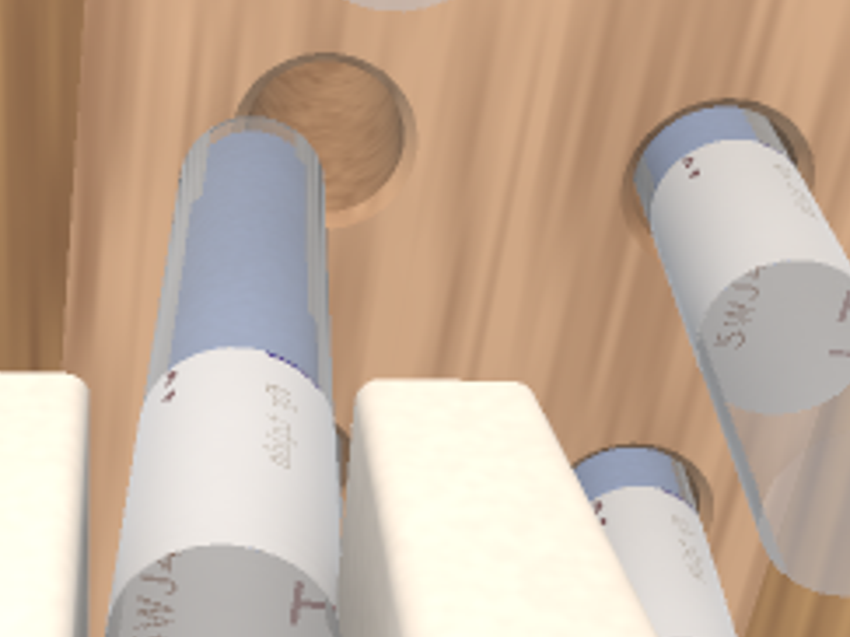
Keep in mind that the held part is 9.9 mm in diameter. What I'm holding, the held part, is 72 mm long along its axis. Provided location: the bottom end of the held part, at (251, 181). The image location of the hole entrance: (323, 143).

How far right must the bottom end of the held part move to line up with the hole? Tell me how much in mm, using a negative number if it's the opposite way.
5
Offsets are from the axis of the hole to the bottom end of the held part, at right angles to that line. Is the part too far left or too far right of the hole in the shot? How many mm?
Left, 5 mm
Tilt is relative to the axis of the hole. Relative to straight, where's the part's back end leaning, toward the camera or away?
It's leaning toward the camera.
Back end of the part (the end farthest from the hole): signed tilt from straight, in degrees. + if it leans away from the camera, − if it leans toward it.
-2°
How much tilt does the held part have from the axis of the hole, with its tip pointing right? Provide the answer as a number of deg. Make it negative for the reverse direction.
-1
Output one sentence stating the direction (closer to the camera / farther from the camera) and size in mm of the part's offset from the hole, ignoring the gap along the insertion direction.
The part is 3 mm farther from the camera.
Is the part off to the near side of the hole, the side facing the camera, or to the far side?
far
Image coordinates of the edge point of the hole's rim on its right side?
(404, 148)
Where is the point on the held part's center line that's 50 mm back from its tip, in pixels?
(227, 587)
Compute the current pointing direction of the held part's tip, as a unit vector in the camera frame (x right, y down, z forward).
[0.06, -0.49, 0.87]
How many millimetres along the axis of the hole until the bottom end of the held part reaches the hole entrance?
1 mm
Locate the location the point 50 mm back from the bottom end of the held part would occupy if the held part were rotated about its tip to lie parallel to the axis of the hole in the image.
(200, 623)
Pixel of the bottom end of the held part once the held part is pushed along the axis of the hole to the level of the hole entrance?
(252, 174)
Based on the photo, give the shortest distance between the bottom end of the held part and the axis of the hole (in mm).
5 mm
